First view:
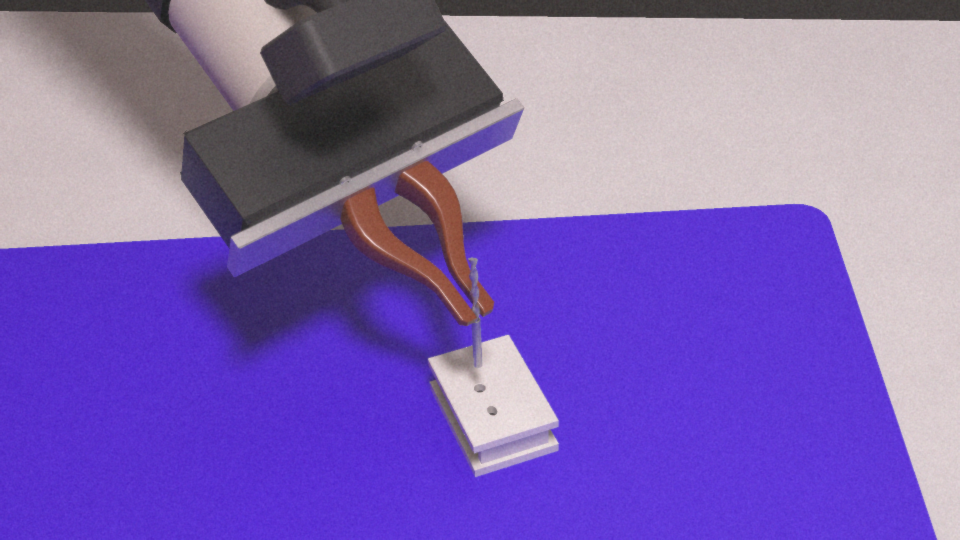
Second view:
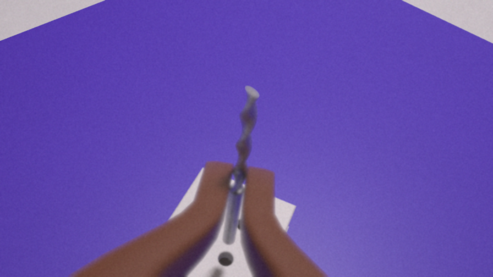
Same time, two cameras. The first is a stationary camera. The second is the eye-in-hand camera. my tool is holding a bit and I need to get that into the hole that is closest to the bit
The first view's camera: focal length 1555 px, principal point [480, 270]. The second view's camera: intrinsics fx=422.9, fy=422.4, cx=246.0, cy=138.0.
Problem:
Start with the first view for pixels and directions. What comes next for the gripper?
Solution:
It's lined up and straight, so push it straight in.
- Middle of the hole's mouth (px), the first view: [479, 387]
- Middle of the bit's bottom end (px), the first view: [478, 365]
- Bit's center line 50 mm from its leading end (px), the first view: [473, 270]
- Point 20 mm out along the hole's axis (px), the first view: [477, 352]
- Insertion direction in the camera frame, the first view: [0.03, 0.74, 0.67]
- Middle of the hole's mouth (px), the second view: [225, 258]
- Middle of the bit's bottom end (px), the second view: [228, 239]
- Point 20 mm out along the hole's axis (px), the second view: [231, 224]
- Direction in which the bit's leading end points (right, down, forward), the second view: [-0.11, 0.66, 0.74]
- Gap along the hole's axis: 0.0124 m
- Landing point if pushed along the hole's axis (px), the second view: [225, 259]
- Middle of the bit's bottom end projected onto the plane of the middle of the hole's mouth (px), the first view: [479, 387]
